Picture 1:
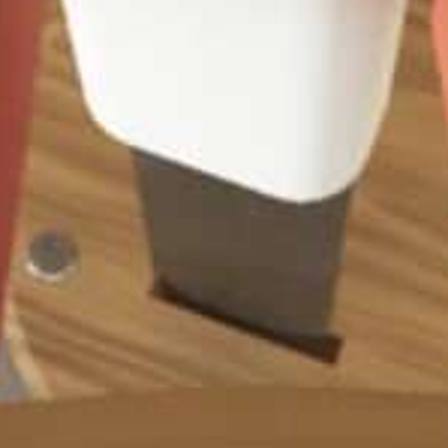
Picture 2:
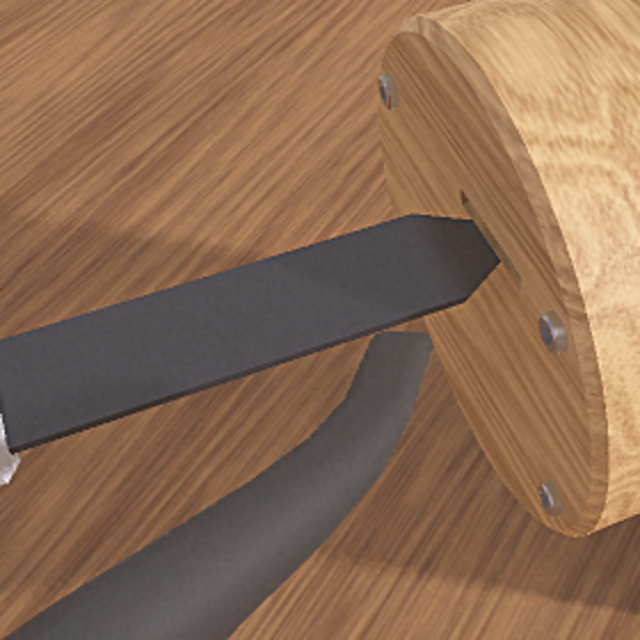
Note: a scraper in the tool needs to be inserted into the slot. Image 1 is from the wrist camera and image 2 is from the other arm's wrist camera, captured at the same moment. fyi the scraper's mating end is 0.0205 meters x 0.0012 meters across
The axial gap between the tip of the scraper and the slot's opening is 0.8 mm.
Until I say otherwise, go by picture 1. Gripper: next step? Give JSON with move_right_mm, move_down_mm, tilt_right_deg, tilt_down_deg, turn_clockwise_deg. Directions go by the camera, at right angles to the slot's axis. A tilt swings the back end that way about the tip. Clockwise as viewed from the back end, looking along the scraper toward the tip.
{"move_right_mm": 0.4, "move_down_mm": -0.1, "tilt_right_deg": 0, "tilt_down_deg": 0, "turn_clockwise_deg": 0}
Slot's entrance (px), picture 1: [245, 317]
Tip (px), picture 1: [241, 316]
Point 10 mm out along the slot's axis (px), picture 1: [245, 294]
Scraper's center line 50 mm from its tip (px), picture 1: [239, 177]
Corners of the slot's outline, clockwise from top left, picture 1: [158, 268], [345, 338], [335, 367], [147, 296]
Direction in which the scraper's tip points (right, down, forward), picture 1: [0.05, 0.36, 0.93]
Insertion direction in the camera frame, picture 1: [0.05, 0.36, 0.93]
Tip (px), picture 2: [486, 240]
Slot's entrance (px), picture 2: [490, 239]
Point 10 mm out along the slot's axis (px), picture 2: [429, 258]
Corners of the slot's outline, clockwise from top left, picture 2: [460, 187], [522, 277], [522, 294], [461, 204]
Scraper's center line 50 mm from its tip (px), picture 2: [158, 346]
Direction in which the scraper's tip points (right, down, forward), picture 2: [0.90, -0.31, 0.31]
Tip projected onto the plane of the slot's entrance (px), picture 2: [491, 239]
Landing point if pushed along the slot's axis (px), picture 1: [241, 317]
